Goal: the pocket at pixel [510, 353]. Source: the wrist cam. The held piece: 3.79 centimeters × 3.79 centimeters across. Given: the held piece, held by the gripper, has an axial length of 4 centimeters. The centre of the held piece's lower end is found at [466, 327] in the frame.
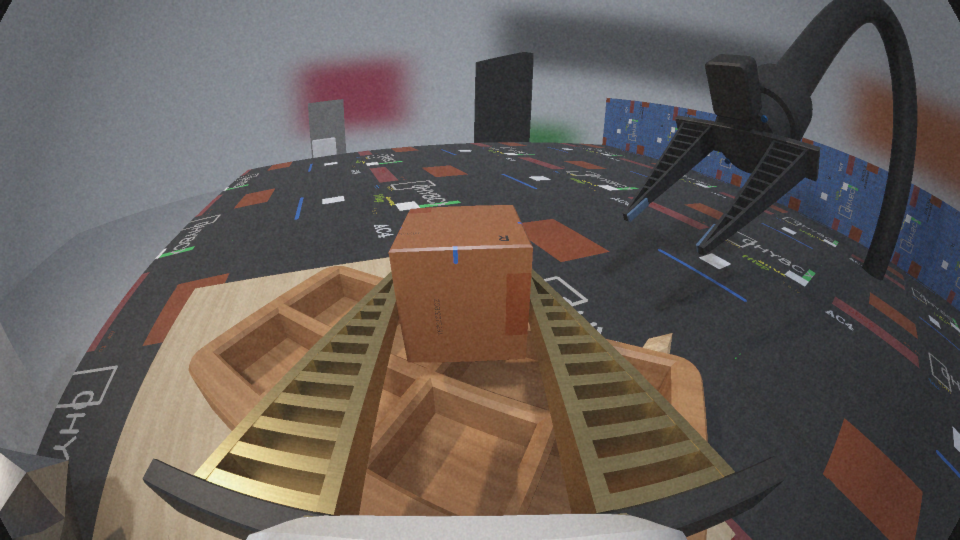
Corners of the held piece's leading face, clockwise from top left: [421, 302], [510, 298], [523, 358], [410, 362]
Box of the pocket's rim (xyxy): [442, 314, 569, 404]
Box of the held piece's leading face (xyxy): [410, 298, 523, 362]
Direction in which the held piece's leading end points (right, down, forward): [0.02, 0.89, 0.46]
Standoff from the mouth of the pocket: 13 mm
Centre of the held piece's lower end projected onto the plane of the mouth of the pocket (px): [466, 353]
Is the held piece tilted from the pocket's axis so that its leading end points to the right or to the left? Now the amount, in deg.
Right, 2 degrees
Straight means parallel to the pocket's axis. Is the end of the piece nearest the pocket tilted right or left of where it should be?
right
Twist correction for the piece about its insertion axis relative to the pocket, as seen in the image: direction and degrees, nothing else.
clockwise 27°
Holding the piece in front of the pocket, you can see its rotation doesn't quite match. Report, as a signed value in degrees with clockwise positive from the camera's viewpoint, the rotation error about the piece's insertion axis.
-27 degrees
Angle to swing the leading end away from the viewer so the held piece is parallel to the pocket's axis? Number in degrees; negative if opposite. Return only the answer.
1
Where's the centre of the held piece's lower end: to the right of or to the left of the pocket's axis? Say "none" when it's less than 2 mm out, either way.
Left
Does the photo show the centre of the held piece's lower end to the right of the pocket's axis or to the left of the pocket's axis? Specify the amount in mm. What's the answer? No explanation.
Left, 17 mm
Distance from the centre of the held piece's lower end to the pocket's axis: 17 mm
